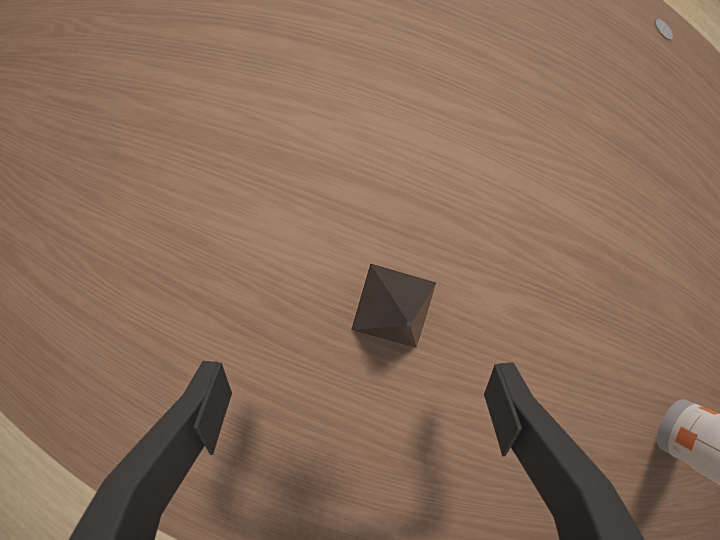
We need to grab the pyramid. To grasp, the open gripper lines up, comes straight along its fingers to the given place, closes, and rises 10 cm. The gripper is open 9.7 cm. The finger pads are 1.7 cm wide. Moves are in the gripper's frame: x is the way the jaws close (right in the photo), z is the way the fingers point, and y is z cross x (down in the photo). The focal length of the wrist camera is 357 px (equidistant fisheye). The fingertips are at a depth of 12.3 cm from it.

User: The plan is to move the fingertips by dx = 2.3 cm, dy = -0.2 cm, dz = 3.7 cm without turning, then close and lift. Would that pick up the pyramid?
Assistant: Yes

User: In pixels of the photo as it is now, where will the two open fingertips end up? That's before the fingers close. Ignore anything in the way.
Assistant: (300, 315) and (515, 314)

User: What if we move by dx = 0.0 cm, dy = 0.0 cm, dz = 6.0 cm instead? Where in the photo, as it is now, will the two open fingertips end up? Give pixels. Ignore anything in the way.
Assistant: (261, 288) and (455, 289)

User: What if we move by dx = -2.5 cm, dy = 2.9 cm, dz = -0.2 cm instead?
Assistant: (190, 419) and (413, 431)

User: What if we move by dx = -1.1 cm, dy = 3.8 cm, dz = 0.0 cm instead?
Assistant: (226, 431) and (444, 436)

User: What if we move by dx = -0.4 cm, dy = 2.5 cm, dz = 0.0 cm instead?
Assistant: (234, 417) and (465, 419)

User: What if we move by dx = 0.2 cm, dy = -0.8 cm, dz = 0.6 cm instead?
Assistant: (231, 352) and (494, 353)

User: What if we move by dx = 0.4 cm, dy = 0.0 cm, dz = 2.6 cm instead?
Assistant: (253, 334) and (482, 334)

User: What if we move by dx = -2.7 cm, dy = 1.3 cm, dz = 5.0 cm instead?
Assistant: (212, 318) and (403, 322)

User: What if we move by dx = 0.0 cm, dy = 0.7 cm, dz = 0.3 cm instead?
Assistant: (233, 384) and (482, 385)
